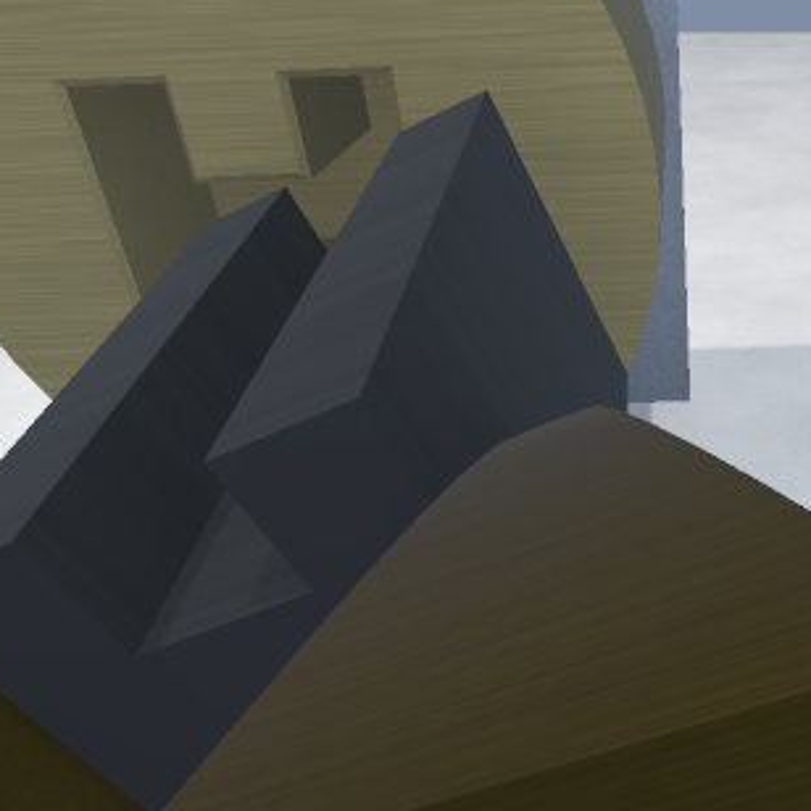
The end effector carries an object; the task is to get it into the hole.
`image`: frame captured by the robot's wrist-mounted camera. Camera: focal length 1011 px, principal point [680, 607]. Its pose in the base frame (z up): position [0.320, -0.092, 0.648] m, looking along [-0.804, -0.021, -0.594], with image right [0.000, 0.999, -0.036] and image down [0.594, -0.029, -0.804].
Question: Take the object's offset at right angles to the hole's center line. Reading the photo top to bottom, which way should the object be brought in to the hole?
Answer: Toward the top
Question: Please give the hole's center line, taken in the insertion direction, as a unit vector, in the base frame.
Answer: [-1.00, 0.00, 0.00]
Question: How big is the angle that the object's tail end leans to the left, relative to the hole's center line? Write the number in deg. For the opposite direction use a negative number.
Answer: -2
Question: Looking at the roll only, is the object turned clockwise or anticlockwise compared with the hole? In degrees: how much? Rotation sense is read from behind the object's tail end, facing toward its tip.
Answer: anticlockwise, 20°
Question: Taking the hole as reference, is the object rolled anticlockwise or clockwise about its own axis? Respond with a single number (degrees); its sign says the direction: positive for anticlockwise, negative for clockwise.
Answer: +20
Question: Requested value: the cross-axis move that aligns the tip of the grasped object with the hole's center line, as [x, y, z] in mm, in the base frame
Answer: [0.0, -22.4, 6.0]
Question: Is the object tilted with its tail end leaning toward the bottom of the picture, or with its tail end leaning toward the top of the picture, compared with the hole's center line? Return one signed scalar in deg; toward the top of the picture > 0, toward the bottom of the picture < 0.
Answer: -4
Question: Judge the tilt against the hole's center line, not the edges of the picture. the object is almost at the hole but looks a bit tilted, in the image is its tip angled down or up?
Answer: its tip is angled up.
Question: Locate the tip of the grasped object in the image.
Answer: [429, 304]
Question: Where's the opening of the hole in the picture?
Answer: [268, 248]
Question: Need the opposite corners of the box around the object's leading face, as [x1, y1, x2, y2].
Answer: [228, 98, 615, 466]
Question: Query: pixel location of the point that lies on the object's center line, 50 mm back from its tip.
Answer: [349, 526]
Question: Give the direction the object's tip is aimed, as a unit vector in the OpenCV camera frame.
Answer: [-0.03, -0.65, 0.76]
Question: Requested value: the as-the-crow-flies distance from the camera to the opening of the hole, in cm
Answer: 15.6 cm
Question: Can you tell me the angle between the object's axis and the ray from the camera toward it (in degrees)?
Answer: 26°
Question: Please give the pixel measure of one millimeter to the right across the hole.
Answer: 7.3
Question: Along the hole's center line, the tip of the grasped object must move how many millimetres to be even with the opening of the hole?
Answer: 7.2 mm
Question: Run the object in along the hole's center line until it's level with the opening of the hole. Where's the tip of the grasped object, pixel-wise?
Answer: [439, 286]
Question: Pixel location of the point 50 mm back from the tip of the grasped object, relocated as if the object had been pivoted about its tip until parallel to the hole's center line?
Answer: [322, 492]
